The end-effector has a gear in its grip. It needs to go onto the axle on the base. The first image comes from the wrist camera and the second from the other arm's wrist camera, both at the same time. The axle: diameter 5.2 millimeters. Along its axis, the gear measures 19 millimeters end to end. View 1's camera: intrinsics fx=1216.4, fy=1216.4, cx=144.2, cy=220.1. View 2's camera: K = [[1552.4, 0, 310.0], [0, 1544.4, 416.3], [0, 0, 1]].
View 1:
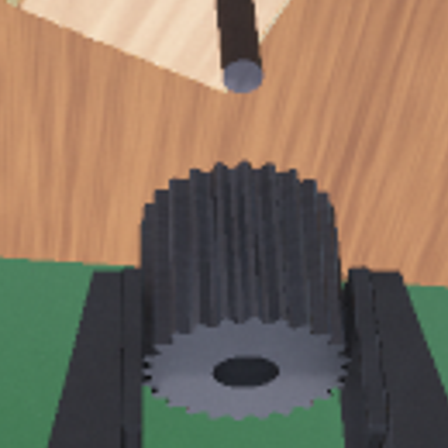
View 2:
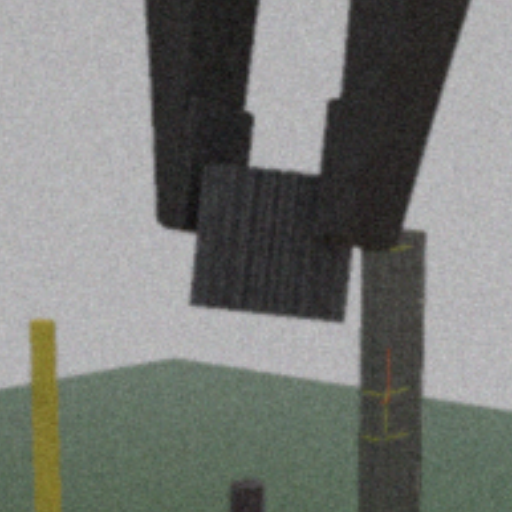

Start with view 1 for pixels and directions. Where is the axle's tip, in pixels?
[242, 77]

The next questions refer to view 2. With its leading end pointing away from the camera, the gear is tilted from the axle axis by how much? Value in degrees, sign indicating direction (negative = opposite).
-8

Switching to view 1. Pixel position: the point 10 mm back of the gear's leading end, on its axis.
[241, 295]

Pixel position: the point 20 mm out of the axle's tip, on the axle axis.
[253, 182]

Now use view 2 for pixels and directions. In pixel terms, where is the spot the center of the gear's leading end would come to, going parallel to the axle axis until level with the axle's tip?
[266, 483]

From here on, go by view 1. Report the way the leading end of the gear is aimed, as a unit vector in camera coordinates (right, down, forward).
[0.00, -0.81, 0.58]

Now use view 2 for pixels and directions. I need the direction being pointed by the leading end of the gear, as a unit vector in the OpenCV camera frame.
[-0.11, 0.99, 0.06]

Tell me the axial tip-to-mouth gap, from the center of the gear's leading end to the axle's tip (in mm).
24.5 mm

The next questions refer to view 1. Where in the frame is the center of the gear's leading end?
[237, 221]

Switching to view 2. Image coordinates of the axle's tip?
[247, 483]

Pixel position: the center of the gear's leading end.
[266, 314]

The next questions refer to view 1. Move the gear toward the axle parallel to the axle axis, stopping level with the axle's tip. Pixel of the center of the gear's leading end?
[225, 89]

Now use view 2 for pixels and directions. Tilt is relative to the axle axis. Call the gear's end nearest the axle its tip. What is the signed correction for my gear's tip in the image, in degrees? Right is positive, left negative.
6°

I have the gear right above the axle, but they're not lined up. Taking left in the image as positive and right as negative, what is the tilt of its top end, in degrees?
-6°
